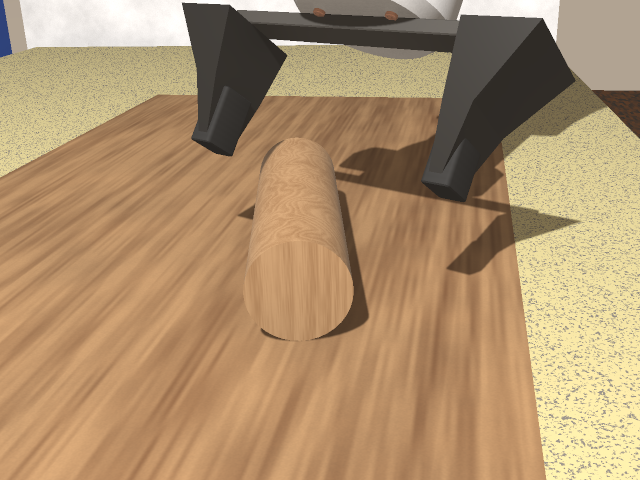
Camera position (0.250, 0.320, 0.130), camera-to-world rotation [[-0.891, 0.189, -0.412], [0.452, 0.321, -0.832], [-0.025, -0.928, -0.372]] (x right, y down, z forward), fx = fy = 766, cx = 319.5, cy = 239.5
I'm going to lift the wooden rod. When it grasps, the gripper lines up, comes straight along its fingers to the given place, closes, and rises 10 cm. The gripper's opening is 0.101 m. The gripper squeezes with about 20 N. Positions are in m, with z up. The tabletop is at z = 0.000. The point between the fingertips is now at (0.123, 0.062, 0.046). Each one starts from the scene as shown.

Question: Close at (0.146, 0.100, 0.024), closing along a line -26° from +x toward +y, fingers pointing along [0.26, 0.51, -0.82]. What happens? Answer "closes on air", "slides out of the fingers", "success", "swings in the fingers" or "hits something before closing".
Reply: success

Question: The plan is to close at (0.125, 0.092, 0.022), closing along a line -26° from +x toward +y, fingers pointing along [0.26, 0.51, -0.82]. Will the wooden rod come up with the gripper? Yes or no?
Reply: Yes

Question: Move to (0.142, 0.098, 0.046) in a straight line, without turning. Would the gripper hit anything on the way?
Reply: No

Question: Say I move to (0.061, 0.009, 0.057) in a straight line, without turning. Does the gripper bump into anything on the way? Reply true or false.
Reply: false

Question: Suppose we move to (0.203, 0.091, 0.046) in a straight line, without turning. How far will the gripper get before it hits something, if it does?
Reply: All the way

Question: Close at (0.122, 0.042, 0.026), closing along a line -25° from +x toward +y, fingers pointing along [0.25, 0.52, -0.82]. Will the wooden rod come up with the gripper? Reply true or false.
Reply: true

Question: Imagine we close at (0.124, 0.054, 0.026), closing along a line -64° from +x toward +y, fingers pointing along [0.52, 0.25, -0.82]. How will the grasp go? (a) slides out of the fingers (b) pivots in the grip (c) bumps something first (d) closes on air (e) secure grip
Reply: a

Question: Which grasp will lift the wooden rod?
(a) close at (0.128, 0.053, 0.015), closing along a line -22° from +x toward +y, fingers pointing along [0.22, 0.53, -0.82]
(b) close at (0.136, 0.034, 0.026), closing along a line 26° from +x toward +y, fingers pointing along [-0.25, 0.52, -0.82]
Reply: (a)

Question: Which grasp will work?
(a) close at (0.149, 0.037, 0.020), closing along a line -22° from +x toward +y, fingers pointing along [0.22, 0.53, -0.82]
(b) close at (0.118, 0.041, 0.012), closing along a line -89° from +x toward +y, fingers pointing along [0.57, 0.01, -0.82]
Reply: (a)

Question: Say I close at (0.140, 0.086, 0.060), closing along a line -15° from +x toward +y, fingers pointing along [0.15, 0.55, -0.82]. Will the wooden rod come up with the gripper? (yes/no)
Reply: no

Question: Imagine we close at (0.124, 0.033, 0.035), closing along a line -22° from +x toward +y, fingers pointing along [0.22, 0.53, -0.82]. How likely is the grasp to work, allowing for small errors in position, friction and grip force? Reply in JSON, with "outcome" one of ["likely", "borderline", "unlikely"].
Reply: {"outcome": "borderline"}

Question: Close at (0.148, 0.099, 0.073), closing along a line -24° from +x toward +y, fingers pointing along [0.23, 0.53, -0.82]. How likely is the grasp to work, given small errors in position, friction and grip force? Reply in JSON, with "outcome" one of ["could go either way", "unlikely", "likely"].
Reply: {"outcome": "unlikely"}
